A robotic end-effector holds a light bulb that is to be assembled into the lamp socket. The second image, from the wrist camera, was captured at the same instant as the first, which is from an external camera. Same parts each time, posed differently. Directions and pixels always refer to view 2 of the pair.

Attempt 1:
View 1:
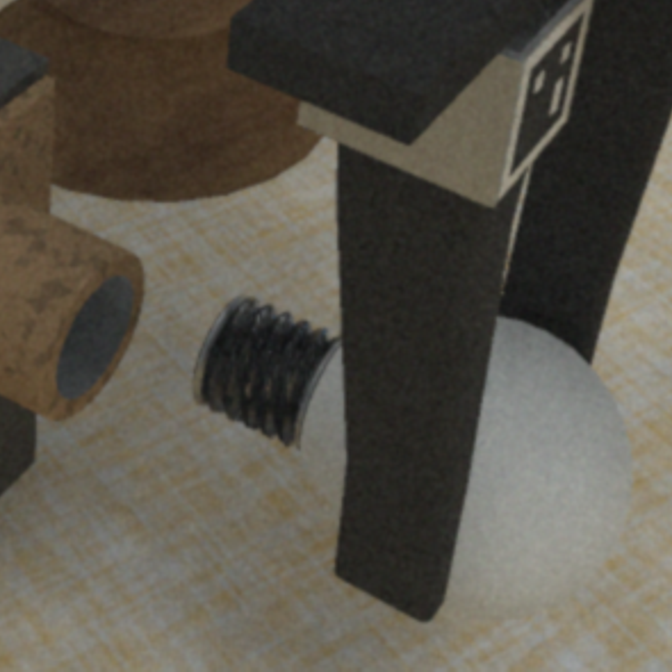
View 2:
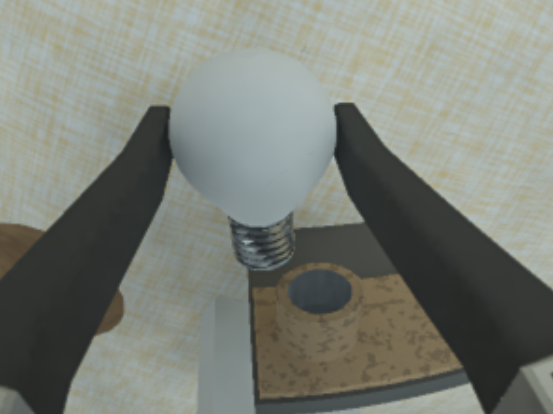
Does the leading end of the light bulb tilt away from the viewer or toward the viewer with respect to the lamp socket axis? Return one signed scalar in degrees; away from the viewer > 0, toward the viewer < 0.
0
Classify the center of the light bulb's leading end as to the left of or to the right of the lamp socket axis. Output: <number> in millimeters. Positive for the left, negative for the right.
15.2
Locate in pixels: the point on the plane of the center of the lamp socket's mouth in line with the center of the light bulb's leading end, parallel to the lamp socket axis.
[265, 277]

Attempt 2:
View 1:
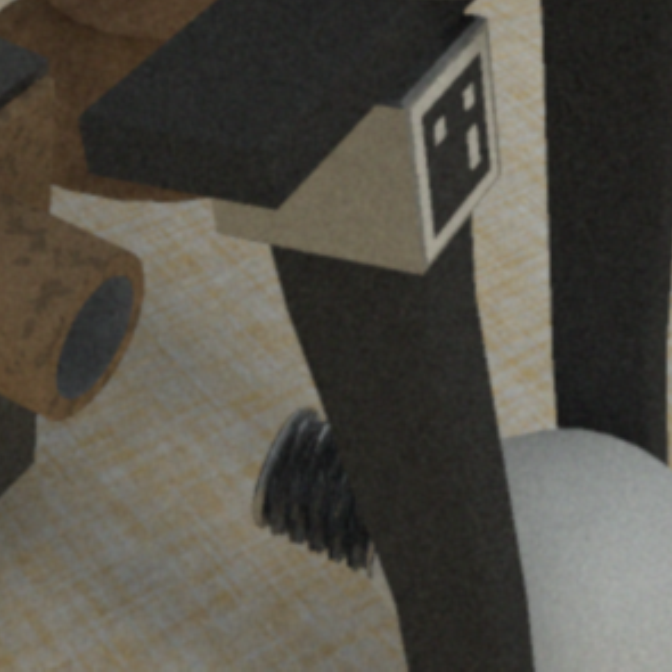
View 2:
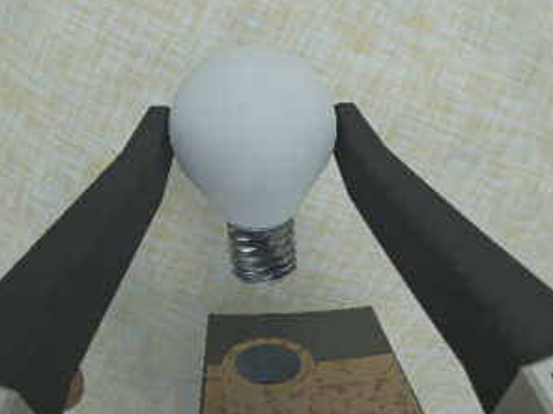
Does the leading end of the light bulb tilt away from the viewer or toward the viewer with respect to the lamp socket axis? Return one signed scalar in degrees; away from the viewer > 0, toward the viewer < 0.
0
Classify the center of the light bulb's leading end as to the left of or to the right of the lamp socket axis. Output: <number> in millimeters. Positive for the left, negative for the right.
0.3
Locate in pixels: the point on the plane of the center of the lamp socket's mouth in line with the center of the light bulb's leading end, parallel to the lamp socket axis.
[266, 350]

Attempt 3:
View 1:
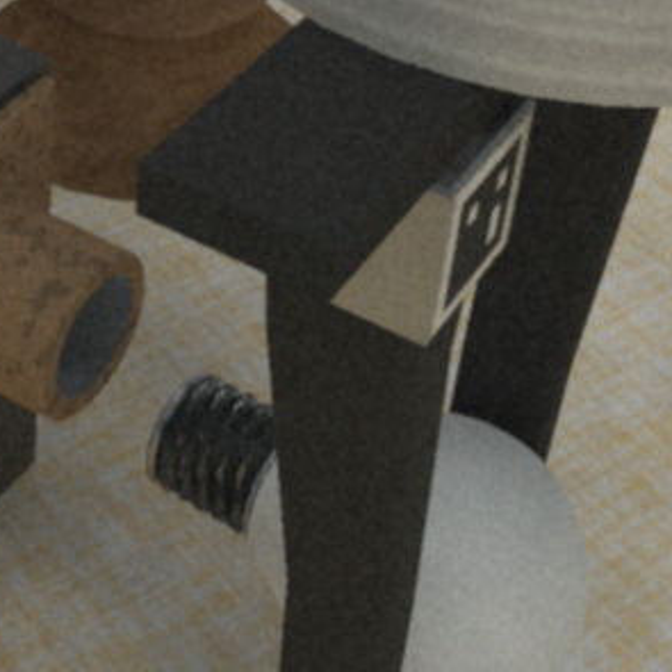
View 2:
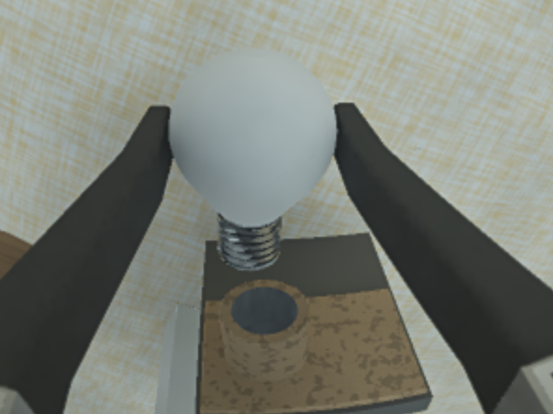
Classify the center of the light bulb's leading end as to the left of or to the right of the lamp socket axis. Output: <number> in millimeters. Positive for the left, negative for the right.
3.3
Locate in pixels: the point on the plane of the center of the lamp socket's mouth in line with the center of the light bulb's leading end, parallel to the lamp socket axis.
[250, 280]
